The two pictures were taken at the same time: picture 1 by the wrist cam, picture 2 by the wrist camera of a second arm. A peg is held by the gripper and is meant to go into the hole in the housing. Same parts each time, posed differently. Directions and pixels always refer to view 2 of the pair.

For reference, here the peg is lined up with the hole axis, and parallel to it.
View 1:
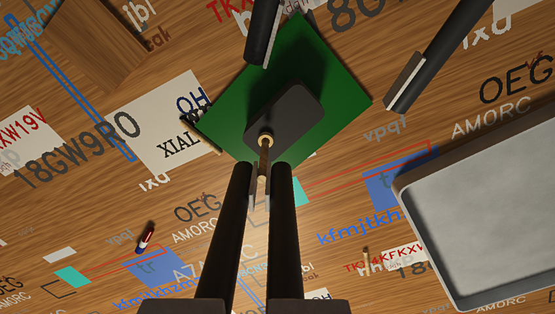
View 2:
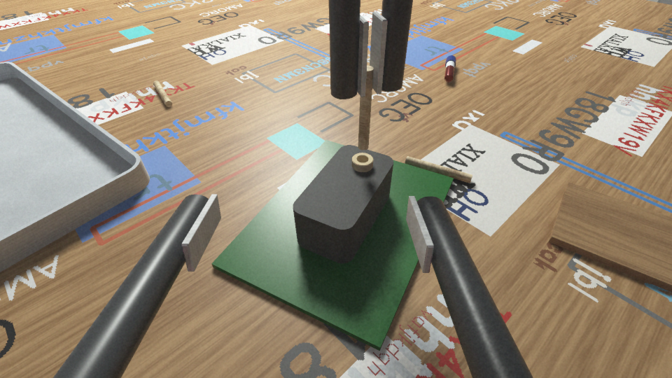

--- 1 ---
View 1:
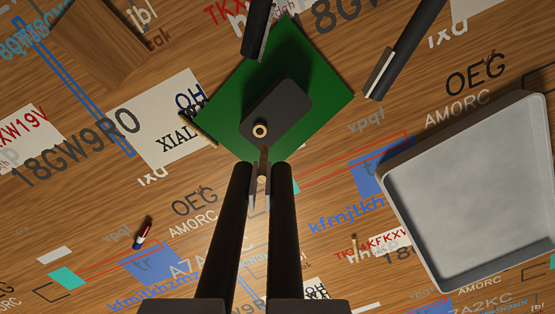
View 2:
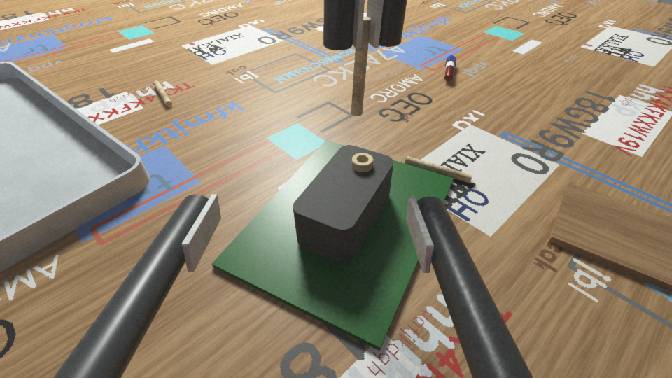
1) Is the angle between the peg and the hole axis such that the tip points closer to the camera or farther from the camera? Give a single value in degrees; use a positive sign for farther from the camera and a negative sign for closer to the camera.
-3

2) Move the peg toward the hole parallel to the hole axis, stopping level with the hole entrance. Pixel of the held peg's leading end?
x=355, y=159

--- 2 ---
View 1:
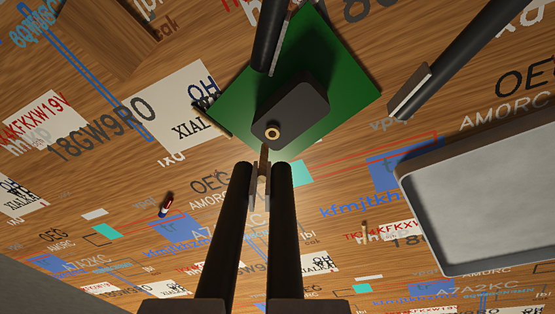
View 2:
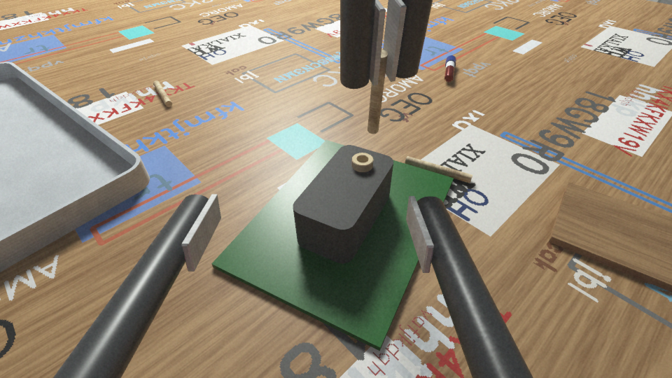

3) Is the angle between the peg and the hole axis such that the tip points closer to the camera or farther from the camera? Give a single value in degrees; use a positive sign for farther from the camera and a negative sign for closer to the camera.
+11

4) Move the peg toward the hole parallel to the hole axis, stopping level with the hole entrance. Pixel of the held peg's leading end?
x=370, y=160

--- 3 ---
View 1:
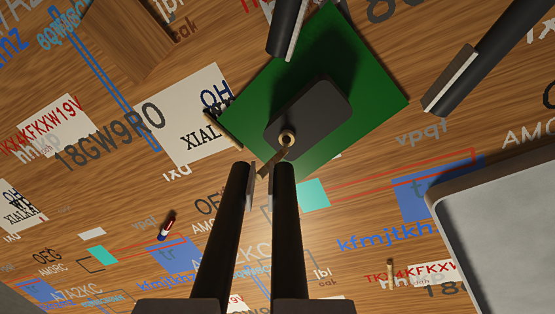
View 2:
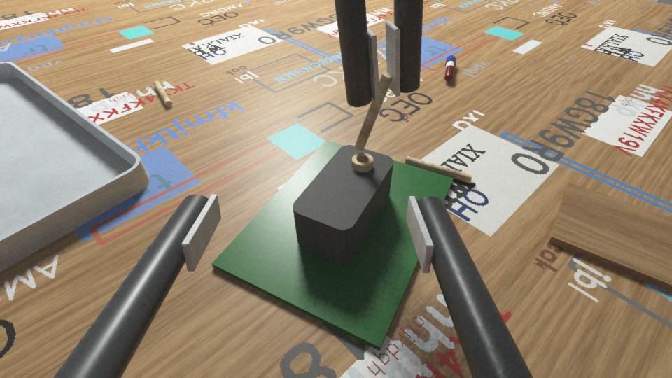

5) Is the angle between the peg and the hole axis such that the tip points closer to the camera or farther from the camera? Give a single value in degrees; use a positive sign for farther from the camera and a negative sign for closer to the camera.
-2

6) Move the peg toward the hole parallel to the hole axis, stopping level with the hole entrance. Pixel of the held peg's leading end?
x=359, y=151

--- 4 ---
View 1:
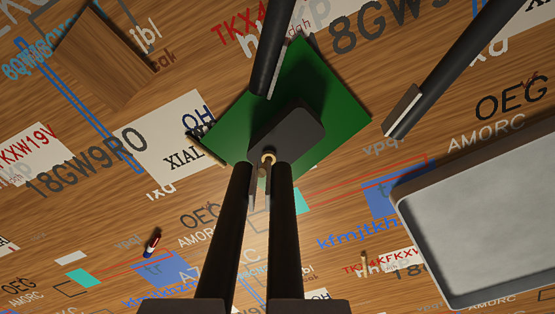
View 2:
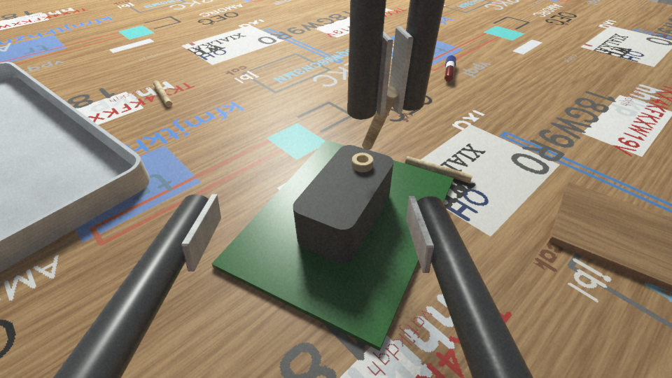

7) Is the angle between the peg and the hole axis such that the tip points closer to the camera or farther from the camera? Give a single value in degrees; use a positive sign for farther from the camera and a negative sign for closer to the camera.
+23

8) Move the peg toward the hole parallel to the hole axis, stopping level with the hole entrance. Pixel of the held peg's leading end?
x=366, y=162

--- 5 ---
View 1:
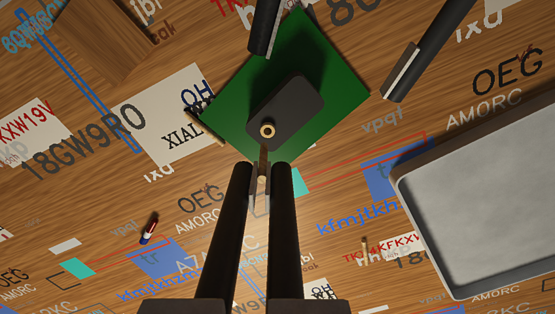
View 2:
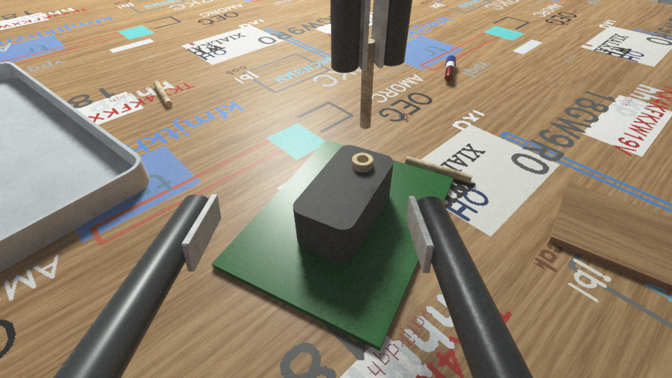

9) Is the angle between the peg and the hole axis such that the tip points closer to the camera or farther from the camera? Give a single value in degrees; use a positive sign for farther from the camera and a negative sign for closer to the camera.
0

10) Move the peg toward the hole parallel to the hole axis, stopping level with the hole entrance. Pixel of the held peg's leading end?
x=363, y=154
